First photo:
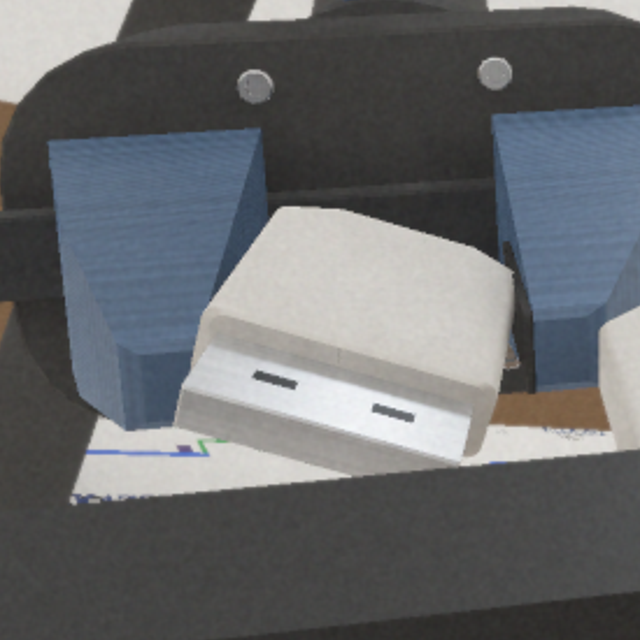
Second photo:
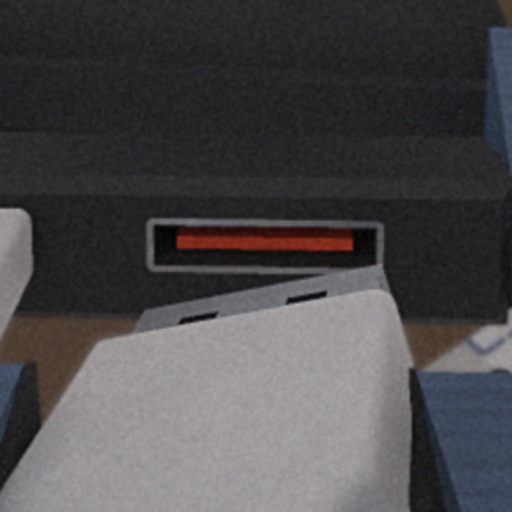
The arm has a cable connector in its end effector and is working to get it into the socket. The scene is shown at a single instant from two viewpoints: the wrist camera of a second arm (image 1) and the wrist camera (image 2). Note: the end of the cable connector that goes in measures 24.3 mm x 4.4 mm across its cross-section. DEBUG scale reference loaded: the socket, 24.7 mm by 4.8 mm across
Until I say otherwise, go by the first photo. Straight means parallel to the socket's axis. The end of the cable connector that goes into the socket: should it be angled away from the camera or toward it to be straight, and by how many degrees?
Toward the camera, 2°

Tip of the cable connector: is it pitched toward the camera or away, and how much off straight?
Away, 2°

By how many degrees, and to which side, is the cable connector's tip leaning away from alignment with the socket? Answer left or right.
10 degrees, left

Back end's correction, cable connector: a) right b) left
b

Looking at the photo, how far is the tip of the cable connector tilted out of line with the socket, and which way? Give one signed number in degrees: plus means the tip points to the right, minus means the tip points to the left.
-10°
